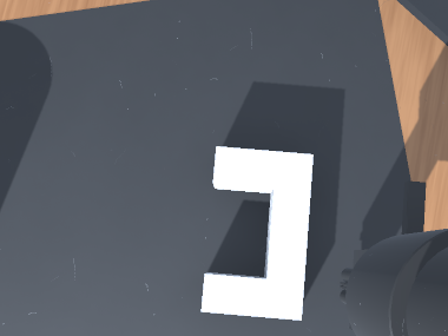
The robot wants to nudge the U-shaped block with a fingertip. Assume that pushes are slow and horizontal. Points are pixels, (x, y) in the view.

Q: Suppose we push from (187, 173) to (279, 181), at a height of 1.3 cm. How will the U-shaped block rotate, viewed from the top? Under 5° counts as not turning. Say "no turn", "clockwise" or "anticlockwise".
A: clockwise
